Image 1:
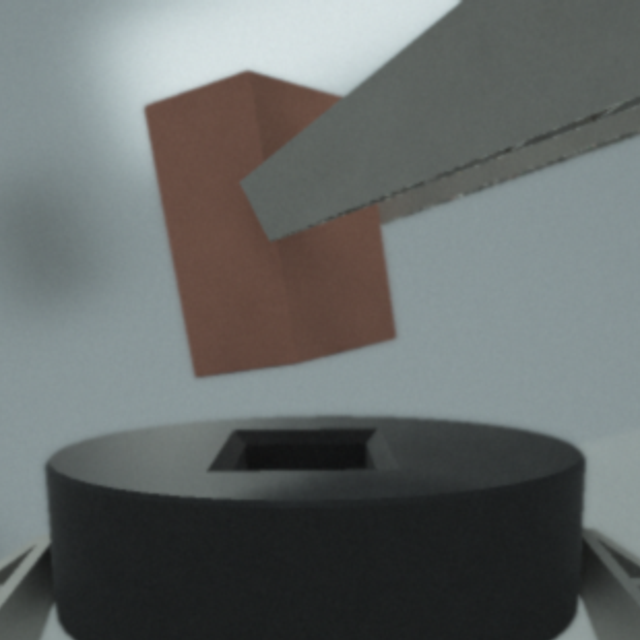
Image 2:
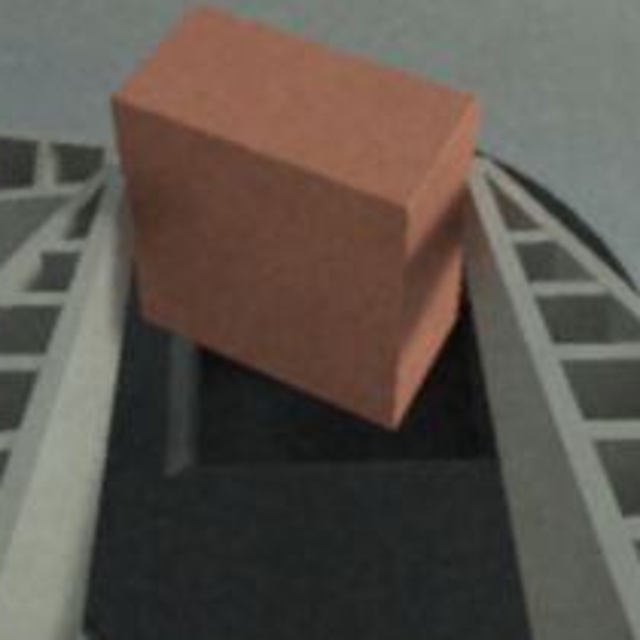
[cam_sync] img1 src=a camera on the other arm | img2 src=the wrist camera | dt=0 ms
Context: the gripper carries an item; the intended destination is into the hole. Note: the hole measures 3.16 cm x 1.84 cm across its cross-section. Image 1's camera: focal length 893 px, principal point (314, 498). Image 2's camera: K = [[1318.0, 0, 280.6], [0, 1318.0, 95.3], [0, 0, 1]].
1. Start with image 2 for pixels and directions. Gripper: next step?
Tilt the item's rear end 9° toward the viewer, pivoting on its leading end. Twist it 29° anticlockwise, as seen from its rear end. Shift the item 3.7 mm to the right. Then push it straight in.
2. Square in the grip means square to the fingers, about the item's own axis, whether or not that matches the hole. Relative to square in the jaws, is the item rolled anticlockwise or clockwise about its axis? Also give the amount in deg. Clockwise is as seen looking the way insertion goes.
29° clockwise
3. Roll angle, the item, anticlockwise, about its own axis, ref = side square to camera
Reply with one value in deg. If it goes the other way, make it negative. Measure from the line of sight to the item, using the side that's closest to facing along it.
-29
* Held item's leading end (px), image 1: (303, 357)
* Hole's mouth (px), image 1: (304, 446)
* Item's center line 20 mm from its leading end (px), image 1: (276, 195)
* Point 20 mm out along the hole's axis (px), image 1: (302, 294)
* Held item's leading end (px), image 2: (298, 320)
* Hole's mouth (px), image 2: (335, 372)
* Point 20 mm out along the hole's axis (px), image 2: (335, 279)
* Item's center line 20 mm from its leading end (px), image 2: (295, 184)
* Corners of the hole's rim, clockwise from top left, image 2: (191, 300), (475, 293), (493, 451), (185, 458)
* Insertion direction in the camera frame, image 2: [0.03, 0.61, 0.79]
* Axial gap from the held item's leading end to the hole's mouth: 12.1 mm
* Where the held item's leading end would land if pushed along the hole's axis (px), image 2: (301, 373)
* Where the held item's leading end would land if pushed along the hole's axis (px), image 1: (304, 451)
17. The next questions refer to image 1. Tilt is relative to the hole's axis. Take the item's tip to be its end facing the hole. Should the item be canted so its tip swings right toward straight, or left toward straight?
Left
